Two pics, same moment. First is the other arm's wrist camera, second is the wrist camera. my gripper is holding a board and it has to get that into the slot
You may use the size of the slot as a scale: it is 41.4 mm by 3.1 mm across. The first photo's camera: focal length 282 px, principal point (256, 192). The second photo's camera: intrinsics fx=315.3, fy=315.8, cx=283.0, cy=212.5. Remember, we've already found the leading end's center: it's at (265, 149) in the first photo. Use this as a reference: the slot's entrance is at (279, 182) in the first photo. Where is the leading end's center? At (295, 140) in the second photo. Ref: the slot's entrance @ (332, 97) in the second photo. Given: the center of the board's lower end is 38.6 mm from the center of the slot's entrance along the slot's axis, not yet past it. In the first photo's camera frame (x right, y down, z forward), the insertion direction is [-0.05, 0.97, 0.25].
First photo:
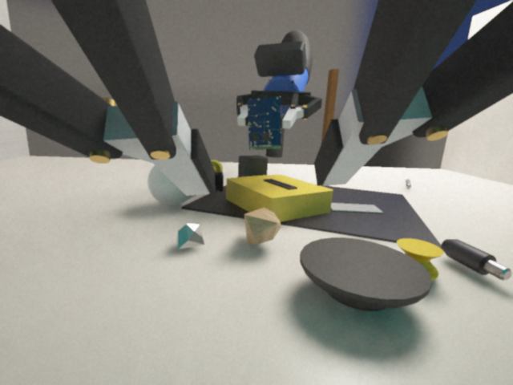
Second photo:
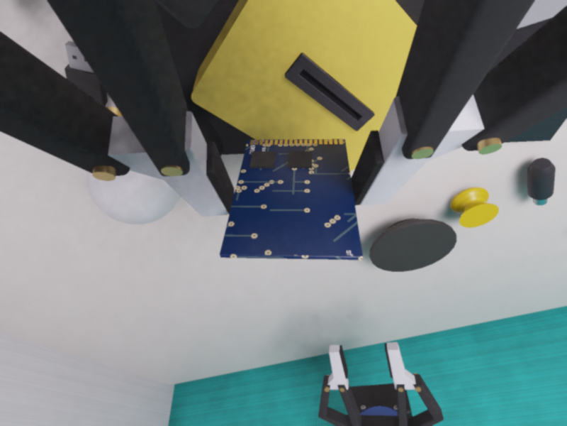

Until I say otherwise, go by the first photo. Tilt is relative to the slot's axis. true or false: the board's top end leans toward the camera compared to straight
false
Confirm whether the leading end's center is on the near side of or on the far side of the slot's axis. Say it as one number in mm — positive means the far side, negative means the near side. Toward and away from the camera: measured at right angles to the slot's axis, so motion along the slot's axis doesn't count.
8
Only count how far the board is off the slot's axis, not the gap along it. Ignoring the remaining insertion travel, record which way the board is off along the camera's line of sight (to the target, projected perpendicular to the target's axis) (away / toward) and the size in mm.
Away, 8 mm
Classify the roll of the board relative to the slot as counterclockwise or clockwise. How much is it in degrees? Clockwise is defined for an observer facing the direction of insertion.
counterclockwise, 41.0°
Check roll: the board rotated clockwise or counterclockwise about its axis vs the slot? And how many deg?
counterclockwise, 41.0°
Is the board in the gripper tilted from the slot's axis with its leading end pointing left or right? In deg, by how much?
right, 5.0°
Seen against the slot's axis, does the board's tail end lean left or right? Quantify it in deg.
left, 5.0°
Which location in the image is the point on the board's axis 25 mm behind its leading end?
(264, 128)
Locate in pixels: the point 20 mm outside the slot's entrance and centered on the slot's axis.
(280, 166)
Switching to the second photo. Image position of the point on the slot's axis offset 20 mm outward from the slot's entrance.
(339, 119)
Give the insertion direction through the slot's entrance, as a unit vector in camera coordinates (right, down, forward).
[-0.05, -0.75, 0.66]
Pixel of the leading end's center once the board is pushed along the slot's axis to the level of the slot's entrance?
(289, 93)
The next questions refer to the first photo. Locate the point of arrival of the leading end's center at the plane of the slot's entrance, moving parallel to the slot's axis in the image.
(263, 180)
